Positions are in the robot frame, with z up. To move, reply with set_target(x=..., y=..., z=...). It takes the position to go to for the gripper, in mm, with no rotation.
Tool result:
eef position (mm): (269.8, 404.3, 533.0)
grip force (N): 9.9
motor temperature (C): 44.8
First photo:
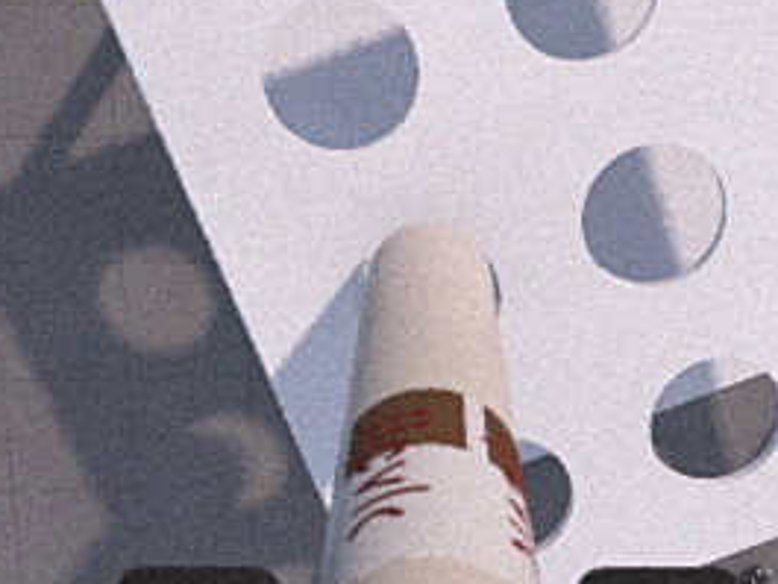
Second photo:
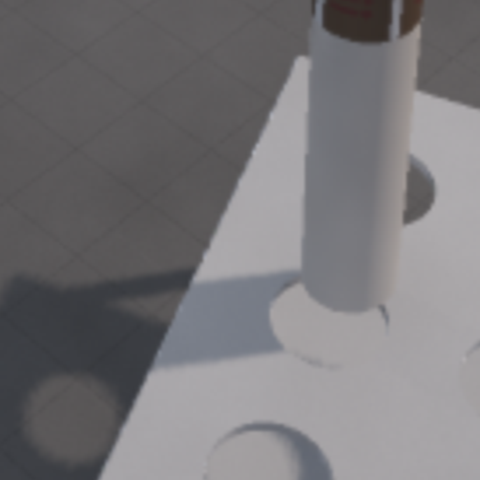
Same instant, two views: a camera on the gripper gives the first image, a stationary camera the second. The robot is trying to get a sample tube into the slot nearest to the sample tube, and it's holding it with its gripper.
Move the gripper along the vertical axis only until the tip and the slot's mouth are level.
set_target(x=269.8, y=404.3, z=527.9)
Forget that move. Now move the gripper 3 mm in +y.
set_target(x=269.8, y=407.3, z=533.0)
